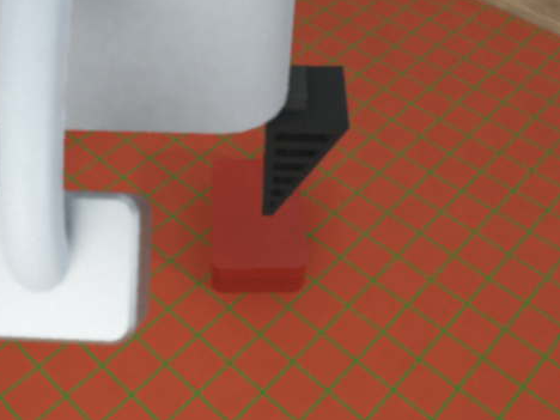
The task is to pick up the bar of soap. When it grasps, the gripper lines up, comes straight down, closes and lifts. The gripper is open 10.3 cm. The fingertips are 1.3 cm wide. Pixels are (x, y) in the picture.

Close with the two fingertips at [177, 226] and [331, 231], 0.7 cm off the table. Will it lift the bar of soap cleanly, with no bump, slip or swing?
Yes
